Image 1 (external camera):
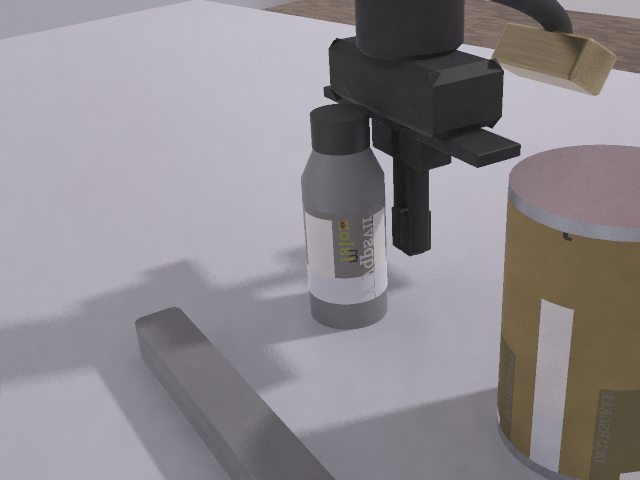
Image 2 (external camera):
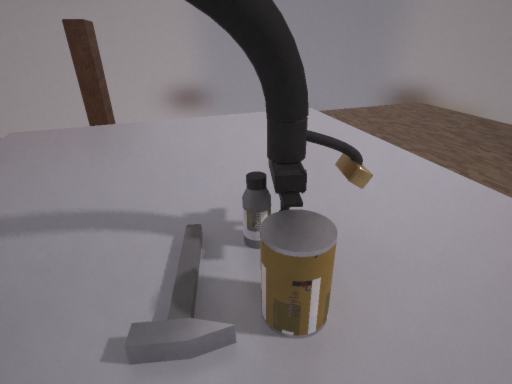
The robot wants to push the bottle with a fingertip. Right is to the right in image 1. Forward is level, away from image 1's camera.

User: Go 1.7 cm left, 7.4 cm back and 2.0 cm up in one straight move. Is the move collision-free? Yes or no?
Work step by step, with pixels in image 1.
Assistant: Path of the gripper's tip: [411, 247] to [389, 286]
Height above the table: 2.4 cm to 4.4 cm
After 1.2 cm, the body of the gripper hits the bottle at [363, 106].
Answer: No
